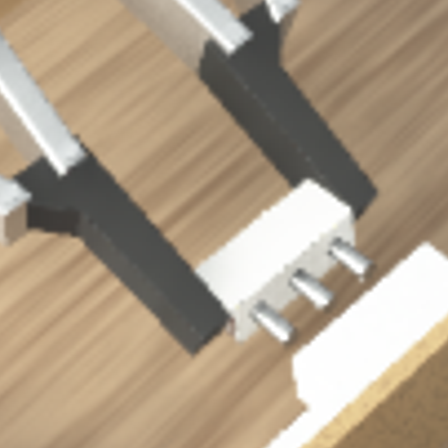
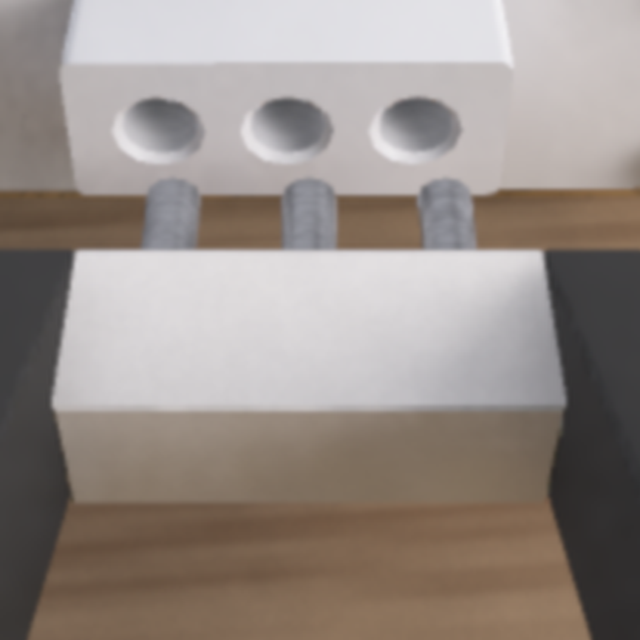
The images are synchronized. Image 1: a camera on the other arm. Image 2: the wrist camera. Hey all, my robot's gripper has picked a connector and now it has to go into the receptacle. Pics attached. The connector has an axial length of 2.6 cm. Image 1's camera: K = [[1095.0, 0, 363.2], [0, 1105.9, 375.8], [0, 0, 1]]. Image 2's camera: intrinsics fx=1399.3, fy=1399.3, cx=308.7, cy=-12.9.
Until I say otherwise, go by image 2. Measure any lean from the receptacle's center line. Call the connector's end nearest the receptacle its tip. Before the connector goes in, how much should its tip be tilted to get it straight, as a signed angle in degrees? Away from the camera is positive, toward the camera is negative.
+2°

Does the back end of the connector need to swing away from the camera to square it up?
No

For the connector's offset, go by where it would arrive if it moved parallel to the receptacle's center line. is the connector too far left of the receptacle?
no
